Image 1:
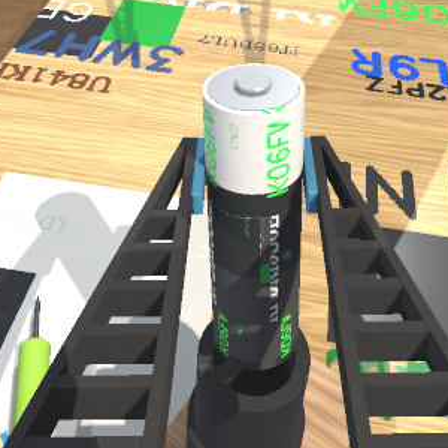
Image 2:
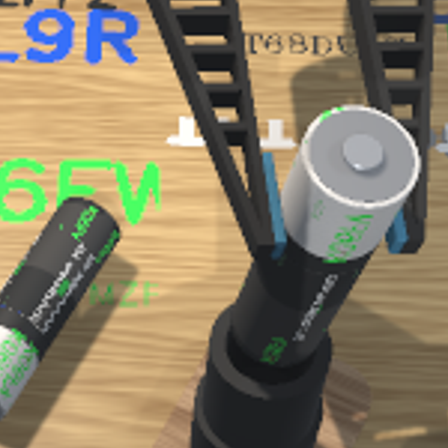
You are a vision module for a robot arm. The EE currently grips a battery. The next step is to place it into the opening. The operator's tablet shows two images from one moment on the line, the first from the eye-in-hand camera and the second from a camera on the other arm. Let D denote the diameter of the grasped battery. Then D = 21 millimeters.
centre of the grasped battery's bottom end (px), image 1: (256, 334)
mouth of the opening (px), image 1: (254, 354)
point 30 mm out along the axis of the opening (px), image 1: (263, 279)
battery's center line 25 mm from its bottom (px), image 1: (255, 256)
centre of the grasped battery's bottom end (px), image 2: (275, 325)
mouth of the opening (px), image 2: (270, 345)
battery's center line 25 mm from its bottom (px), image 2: (301, 274)
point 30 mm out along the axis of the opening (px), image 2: (286, 270)
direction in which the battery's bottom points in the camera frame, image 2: [-0.11, 0.38, 0.92]
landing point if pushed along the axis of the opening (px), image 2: (271, 345)
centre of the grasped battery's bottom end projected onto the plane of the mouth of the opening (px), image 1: (253, 354)
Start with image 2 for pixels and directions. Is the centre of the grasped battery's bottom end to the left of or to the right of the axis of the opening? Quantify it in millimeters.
0.2 mm right
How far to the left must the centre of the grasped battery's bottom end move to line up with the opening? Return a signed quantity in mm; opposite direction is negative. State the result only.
0.2
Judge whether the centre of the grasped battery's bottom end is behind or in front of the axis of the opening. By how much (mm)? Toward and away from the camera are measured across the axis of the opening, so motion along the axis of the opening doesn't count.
0.1 mm behind
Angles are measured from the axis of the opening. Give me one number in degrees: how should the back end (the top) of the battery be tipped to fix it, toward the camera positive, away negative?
-6.2°
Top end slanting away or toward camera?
toward
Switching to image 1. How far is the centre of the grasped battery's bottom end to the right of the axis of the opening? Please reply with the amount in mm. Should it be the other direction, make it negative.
-0.2
